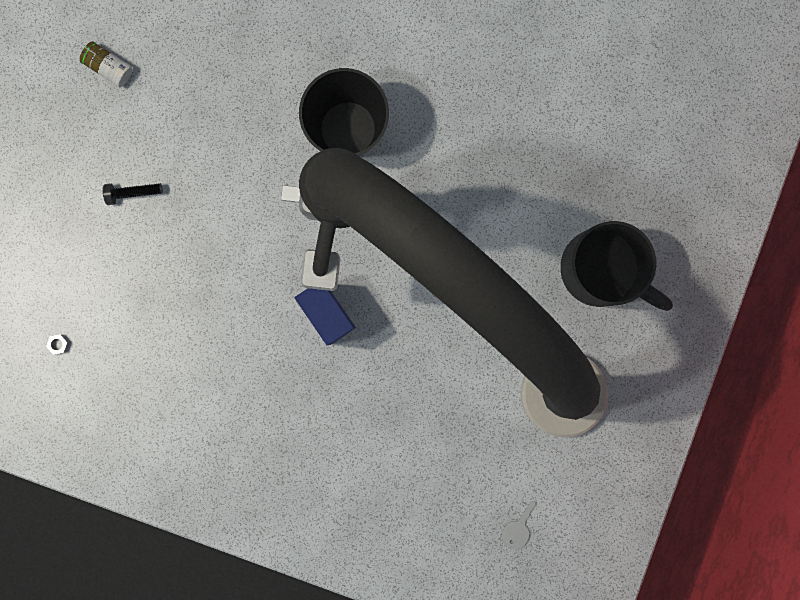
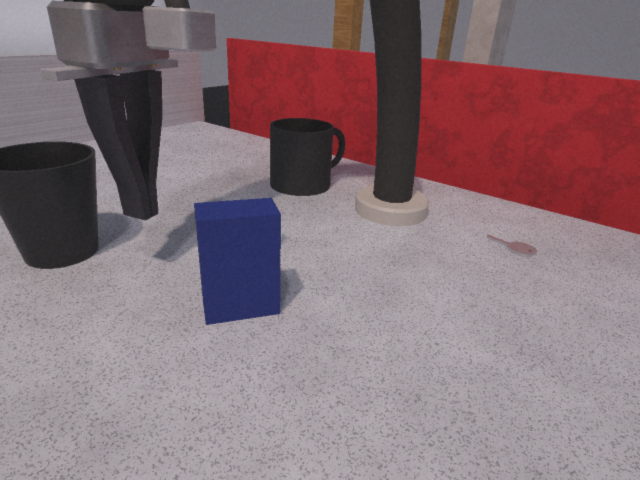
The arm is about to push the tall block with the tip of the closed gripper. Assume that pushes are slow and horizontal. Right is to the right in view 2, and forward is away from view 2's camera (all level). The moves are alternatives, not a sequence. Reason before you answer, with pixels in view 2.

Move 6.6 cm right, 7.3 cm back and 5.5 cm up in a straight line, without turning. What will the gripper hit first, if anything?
Path of the gripper's tip: (141, 214) to (191, 187)
Height above the table: 5.5 cm to 11.0 cm
Nothing is in the way.
Answer: Nothing

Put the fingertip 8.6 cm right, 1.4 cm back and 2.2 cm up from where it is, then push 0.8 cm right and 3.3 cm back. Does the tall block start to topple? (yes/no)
Center of mass: (238, 261)
Path: (239, 201) to (243, 218)
The push is 7.7 cm up, and the edge of the base is 1.6 cm past the center of mass.
Tipping takes table friction over about 0.2, and most tables have more.
Answer: yes

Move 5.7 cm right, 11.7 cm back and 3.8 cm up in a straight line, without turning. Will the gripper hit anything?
Path of the gripper's tip: (141, 214) to (157, 242)
Height above the table: 5.5 cm to 9.3 cm
Nothing is in the way.
Answer: No
